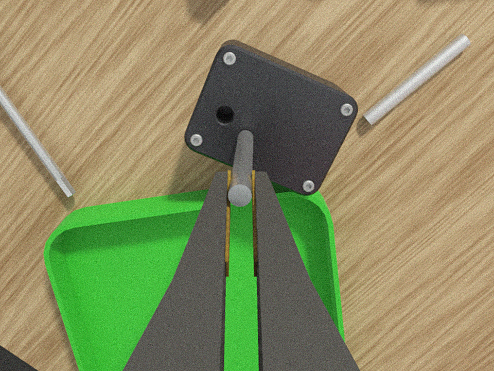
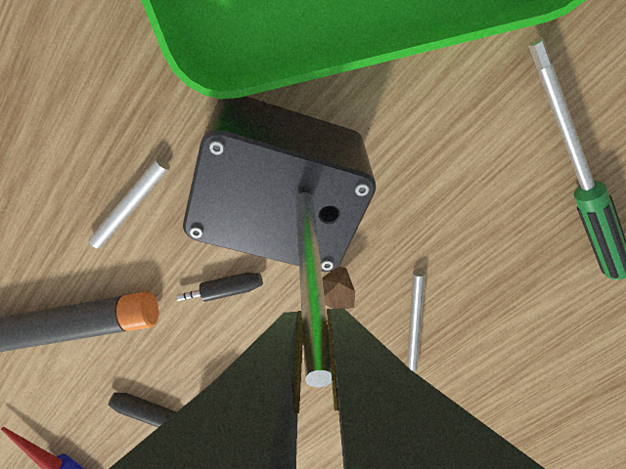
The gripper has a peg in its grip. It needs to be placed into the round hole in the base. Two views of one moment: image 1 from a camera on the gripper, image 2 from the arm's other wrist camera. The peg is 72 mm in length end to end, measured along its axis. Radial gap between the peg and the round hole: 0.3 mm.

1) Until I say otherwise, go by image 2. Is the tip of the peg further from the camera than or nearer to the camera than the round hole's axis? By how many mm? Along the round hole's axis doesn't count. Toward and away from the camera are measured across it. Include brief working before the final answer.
Tip at (304, 200), round hole at (329, 214)
Gap along the axis ≈ 2.4 mm
Pushed straight in, it lands at (304, 196)
Its miss has a component of 20.2 px nearer to the camera
Scale that way ≈ 2.4 px/mm
Offset = 20.2 / 2.4 = 8.4 mm
Answer: 8.4 mm nearer
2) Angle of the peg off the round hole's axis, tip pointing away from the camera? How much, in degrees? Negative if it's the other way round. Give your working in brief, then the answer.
If it were straight, the peg would be seen about 31° from end-on
It's seen about 33° from end-on
Its rear end leans 33 - 31 = 2° further from the camera, so its tip points nearer to the camera
Answer: -2
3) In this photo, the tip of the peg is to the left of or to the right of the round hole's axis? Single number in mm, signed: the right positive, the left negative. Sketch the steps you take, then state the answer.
Tip at (304, 200), round hole at (329, 214)
Gap along the axis ≈ 2.4 mm
Pushed straight in, it lands at (304, 196)
Its miss has a component of 24.0 px to the left
Scale that way ≈ 2.83 px/mm
Offset = 24.0 / 2.83 = 8.5 mm
Answer: -8.5
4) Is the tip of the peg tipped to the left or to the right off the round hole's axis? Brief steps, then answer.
Tip at (304, 200)
50 mm back along its center line: (313, 305)
If it were straight, that would be at (307, 301)
The difference has a component of 5.7 px to the right
At about 3.89 px/mm, that's 5.7 / 3.89 = 1.5 mm
Its rear end leans asin(1.5 / 50) = 2° that way, so its tip points to the left
Answer: Left
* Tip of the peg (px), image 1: (245, 137)
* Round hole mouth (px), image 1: (224, 115)
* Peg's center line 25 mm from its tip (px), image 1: (244, 152)
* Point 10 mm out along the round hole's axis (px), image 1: (223, 120)
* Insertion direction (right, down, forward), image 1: [0.00, -0.33, 0.94]
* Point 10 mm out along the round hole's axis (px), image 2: (331, 230)
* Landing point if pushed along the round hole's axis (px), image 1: (245, 136)
